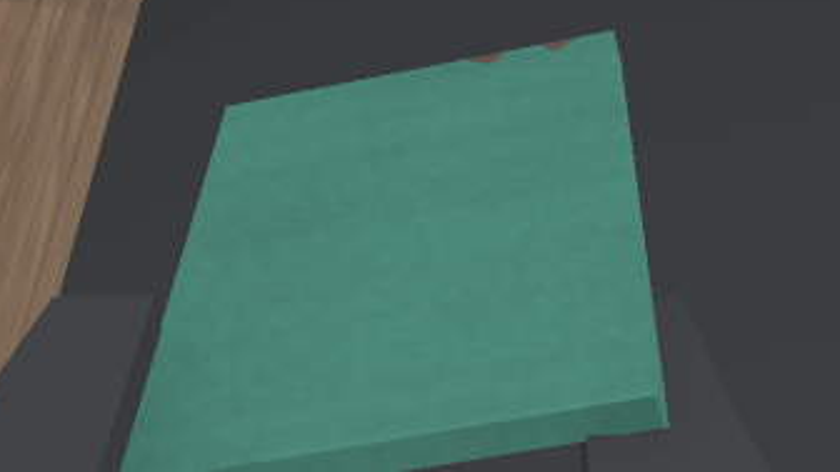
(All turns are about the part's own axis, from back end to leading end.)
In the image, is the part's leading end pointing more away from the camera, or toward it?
away
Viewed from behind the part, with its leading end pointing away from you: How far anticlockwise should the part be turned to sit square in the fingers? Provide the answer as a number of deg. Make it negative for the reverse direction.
-12
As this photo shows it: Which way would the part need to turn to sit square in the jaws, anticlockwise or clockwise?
clockwise
